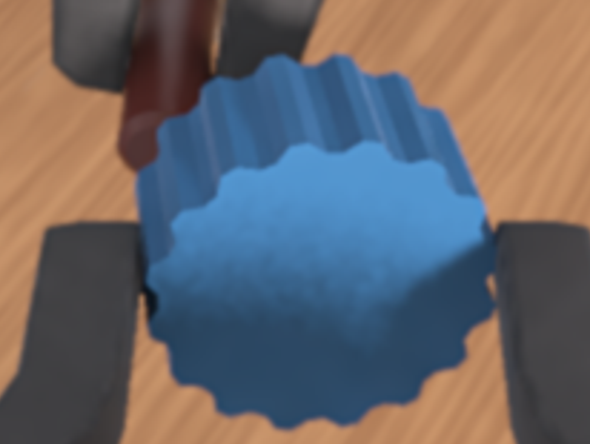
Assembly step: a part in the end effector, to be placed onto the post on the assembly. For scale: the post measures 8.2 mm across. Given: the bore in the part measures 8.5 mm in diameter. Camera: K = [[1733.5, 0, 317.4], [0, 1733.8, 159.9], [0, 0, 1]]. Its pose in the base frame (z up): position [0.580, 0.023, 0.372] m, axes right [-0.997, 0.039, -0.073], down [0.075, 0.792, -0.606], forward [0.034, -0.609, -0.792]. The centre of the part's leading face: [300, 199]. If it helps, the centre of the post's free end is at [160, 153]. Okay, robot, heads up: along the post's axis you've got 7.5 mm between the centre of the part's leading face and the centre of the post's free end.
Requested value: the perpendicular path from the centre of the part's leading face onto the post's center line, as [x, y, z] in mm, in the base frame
[12.9, -0.3, 0.3]

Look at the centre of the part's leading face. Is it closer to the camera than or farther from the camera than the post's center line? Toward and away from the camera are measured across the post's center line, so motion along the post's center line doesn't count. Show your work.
Leading end at [300, 199], post at [160, 153]
Gap along the axis ≈ 7.5 mm
Pushed straight on, it lands at [301, 147]
Its miss has a component of 15.3 px closer to the camera
Scale that way ≈ 8.66 px/mm
Offset = 15.3 / 8.66 = 1.8 mm
Final answer: Closer

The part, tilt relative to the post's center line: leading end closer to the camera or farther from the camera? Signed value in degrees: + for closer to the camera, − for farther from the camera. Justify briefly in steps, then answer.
Leading end at [300, 199]
10 mm back along its center line: [318, 266]
If it were straight, that would be at [299, 275]
The difference has a component of 8.6 px closer to the camera
At about 9.03 px/mm, that's 8.6 / 9.03 = 1.0 mm
Its back end leans asin(1.0 / 10) = 6° that way, so its leading end points farther from the camera
Final answer: -6

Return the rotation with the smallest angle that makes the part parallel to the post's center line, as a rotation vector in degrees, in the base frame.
[-4, 2, -9]

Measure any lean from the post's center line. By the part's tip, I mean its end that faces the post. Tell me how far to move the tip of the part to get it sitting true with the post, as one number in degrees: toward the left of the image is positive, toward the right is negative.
-9°

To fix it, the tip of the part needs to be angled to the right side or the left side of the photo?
It needs to be angled to the right side.

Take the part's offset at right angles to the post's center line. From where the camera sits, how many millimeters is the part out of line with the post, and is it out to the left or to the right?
12.8 mm, to the right

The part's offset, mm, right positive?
12.8 mm

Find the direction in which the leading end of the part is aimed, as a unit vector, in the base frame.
[0.14, -0.94, -0.32]

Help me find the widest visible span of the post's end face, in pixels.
68 px

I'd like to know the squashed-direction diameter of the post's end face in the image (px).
53 px

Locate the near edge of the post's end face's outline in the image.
[161, 126]

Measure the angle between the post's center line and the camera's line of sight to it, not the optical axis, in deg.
38°

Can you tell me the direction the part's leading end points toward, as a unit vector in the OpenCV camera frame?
[-0.16, -0.54, 0.83]

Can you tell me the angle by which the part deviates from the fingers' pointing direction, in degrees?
10°

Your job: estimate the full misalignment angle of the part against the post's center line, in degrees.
10°
